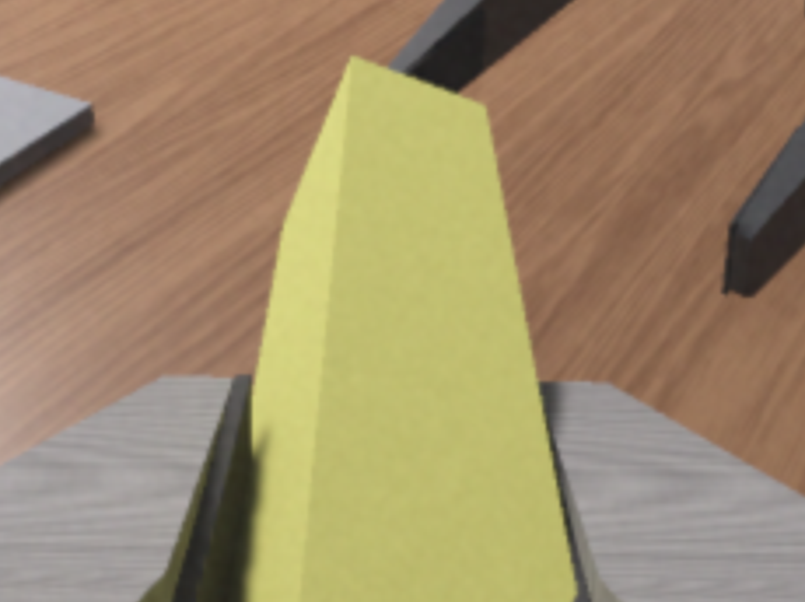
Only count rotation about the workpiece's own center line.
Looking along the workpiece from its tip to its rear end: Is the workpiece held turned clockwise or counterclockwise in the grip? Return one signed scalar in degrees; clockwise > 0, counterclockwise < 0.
-21

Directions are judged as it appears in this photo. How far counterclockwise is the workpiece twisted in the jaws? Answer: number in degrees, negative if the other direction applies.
-21

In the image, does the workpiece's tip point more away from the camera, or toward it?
Away

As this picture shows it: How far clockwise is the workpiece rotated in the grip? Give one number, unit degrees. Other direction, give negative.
+21
